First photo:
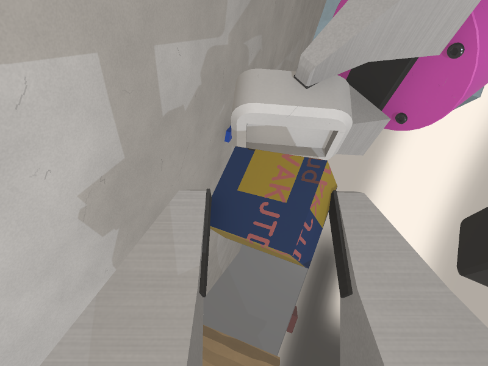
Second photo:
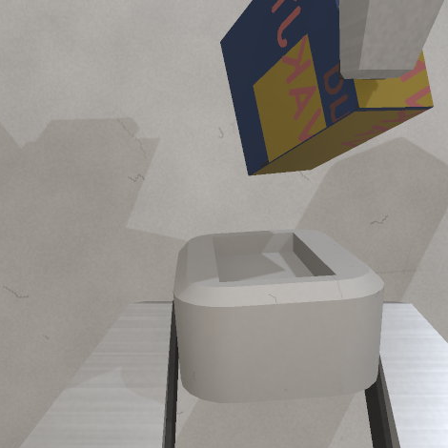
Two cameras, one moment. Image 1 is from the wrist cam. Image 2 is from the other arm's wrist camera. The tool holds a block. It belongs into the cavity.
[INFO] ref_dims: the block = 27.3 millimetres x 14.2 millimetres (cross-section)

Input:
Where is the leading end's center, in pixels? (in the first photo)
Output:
(285, 165)
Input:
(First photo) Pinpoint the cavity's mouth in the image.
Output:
(288, 141)
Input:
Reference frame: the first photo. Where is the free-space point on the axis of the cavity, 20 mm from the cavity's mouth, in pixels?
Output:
(287, 195)
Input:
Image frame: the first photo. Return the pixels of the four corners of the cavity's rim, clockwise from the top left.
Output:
(246, 123), (338, 130), (325, 157), (245, 150)
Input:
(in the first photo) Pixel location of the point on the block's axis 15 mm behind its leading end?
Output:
(265, 213)
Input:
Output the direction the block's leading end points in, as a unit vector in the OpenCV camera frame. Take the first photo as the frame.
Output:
[0.39, -0.88, 0.26]
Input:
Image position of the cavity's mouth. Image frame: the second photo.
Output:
(263, 252)
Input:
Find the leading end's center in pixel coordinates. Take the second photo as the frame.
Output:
(329, 145)
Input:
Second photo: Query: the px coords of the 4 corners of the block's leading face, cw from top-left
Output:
(248, 176), (357, 108), (433, 107), (311, 170)
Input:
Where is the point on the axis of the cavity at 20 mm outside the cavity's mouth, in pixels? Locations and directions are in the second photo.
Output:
(260, 121)
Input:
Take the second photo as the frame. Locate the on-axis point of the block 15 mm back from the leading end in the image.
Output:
(309, 51)
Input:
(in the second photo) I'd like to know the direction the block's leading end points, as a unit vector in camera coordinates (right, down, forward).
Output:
[0.21, 0.98, 0.03]
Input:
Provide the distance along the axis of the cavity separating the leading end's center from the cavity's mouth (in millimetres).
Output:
16.0 mm
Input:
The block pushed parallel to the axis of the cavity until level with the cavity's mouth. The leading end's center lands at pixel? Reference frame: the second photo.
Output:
(326, 245)
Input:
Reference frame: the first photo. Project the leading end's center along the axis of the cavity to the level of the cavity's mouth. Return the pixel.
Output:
(286, 120)
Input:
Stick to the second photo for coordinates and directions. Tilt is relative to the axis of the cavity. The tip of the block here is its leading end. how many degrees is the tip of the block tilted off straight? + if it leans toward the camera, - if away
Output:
+16°
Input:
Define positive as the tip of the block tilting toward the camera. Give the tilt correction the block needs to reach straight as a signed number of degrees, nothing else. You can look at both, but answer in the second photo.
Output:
-16
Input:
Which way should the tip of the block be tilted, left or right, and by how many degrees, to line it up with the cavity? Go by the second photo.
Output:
Left, 12 degrees
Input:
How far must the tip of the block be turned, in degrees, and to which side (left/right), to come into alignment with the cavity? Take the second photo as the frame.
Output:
12 degrees, left
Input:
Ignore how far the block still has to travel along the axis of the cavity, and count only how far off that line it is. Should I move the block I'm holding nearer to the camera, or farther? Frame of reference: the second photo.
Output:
I should move it nearer.
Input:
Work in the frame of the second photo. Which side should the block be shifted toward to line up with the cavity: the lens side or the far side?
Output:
the lens side
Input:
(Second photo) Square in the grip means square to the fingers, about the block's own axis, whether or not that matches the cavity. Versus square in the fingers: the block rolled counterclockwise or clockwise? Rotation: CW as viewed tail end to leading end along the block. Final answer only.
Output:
Counterclockwise
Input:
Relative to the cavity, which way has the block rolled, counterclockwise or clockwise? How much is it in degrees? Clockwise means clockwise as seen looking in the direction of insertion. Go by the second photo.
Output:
Counterclockwise, 26°
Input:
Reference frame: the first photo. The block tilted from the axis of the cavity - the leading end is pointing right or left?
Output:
Right
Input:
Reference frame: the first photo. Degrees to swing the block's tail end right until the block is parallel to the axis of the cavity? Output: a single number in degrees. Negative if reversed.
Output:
19
